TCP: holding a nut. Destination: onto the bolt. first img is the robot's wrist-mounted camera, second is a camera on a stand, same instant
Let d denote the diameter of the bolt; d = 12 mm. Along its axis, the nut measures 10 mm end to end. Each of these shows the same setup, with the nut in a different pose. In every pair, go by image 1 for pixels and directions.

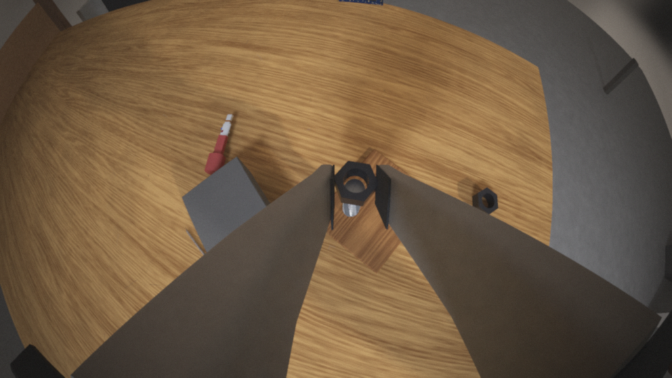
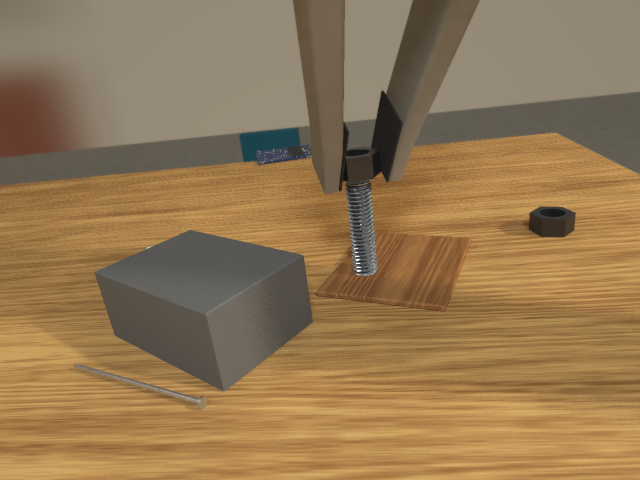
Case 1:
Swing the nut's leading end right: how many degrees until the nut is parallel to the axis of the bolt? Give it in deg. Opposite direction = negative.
0
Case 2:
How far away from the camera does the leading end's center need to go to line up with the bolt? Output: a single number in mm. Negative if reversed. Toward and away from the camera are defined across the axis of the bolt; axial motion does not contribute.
0.1
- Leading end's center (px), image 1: (354, 187)

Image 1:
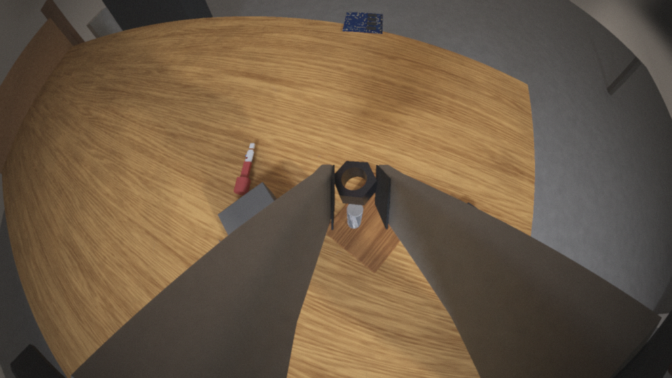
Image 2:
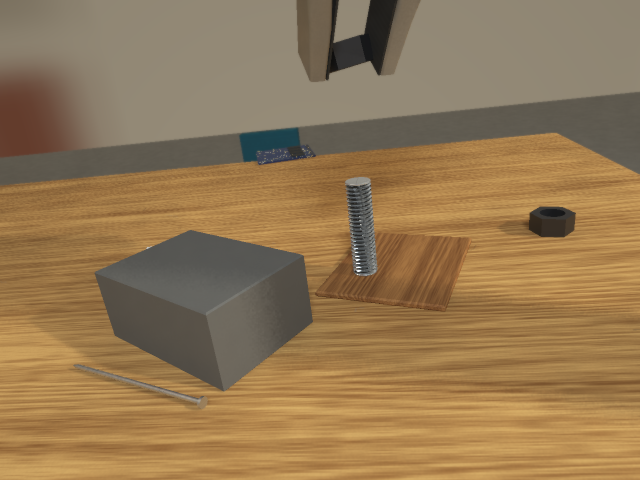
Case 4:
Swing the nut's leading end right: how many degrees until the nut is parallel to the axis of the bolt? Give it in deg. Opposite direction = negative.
-8
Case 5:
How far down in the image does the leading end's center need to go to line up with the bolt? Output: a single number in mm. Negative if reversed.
-1.6
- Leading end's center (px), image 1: (356, 187)

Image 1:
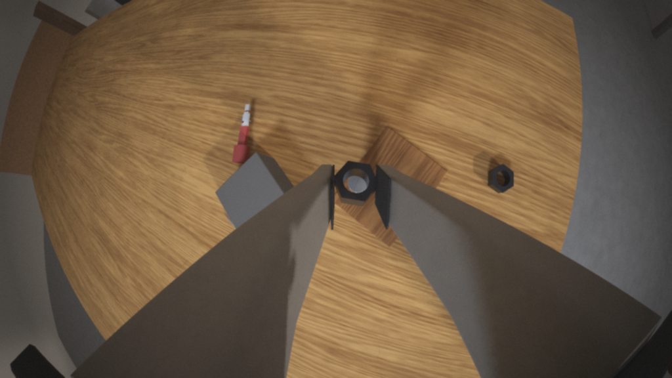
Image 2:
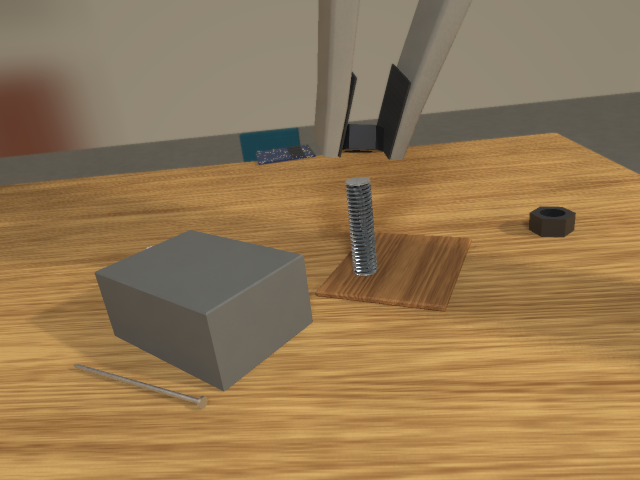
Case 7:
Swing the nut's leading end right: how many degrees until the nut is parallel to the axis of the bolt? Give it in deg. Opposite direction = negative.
11
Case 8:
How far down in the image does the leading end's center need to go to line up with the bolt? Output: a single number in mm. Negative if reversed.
-3.5
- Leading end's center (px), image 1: (354, 187)
